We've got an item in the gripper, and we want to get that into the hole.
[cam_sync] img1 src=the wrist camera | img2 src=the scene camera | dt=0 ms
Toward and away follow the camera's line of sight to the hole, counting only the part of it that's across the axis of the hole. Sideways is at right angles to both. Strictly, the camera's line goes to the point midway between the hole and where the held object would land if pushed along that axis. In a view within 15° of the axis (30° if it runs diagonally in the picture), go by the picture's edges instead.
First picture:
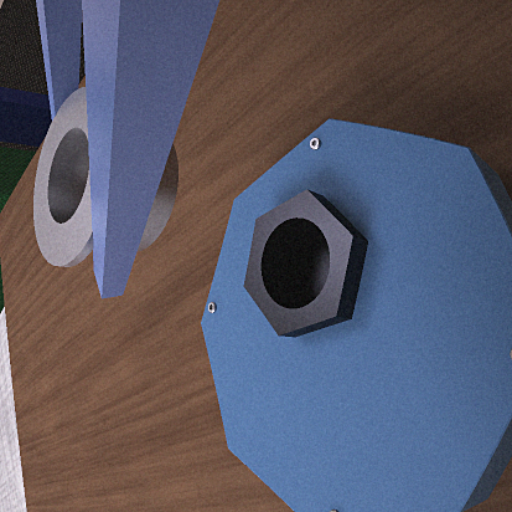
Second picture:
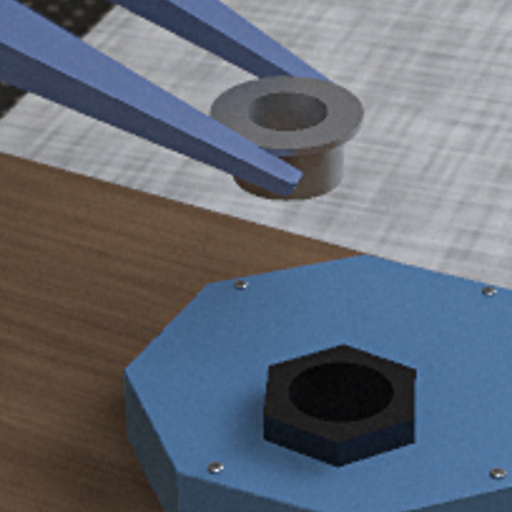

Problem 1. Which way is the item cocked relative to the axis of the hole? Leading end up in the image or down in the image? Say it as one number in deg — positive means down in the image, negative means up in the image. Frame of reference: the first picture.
1
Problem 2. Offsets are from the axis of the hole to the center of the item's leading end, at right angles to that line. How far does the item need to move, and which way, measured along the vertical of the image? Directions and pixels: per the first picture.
10.2 mm toward the bottom
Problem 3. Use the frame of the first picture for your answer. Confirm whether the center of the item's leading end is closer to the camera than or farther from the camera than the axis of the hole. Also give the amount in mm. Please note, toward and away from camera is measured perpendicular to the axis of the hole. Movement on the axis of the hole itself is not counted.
9.9 mm closer
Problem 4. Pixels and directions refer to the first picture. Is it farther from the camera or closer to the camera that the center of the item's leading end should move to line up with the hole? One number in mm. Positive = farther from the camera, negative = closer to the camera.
9.9
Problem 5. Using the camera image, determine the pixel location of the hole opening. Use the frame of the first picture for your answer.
(293, 262)
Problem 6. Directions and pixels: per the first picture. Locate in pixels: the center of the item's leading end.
(140, 189)
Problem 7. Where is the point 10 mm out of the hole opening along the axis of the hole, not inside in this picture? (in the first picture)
(271, 258)
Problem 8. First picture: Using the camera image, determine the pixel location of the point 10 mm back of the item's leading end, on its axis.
(99, 181)
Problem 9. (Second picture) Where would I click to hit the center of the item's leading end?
(288, 172)
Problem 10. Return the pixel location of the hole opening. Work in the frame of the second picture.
(340, 391)
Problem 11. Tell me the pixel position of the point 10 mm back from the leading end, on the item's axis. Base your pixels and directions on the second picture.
(287, 137)
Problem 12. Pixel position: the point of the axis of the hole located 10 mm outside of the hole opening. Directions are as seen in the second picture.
(341, 360)
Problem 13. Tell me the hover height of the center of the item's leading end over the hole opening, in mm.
63.9
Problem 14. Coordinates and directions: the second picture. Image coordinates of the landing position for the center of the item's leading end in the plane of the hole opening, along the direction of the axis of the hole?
(291, 382)
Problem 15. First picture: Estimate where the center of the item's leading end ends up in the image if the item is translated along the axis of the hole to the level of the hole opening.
(324, 236)
